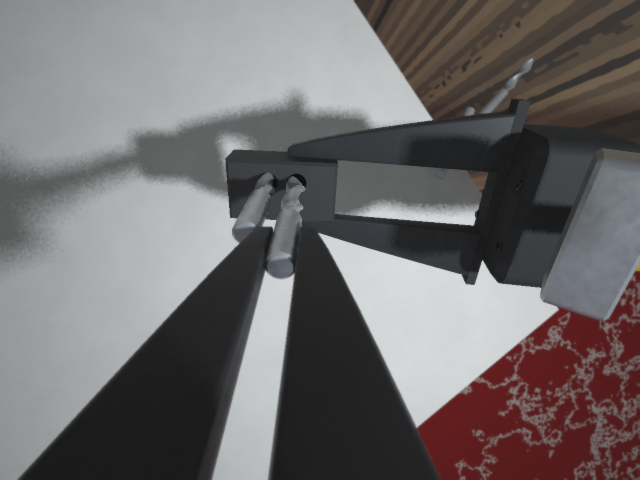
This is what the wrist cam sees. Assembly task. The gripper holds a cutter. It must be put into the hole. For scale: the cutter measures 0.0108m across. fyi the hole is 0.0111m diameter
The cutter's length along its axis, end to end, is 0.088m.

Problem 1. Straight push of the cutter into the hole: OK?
Yes. It's lined up and straight, so push it straight in.
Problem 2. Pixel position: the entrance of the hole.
(296, 183)
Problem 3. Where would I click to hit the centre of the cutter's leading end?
(296, 184)
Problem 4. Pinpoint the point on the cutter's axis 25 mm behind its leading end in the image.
(293, 200)
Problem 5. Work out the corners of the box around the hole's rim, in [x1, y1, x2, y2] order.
[286, 173, 306, 192]
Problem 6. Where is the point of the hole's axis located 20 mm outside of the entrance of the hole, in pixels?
(294, 195)
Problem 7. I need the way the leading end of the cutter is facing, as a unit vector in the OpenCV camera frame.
[0.01, -0.47, 0.88]
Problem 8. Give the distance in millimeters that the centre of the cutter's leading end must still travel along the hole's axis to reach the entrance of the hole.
1 mm
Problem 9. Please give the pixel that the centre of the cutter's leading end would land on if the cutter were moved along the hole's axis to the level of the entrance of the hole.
(296, 183)
